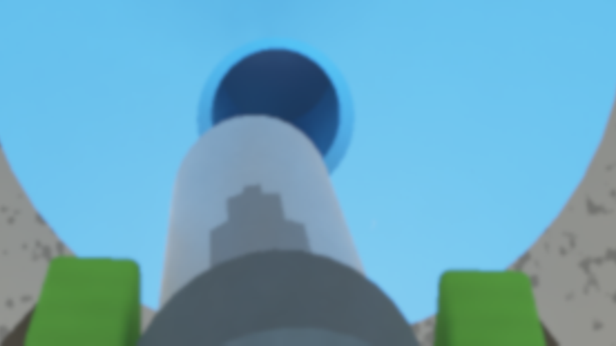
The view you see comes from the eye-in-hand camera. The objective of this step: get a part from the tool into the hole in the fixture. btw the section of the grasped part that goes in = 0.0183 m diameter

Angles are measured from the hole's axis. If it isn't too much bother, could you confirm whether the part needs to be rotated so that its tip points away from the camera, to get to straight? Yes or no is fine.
No
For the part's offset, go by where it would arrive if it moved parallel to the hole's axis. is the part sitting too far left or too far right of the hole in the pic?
too far left
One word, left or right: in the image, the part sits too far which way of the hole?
left
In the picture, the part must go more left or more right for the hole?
More right
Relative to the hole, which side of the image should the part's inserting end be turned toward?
Right
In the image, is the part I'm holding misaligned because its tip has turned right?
No
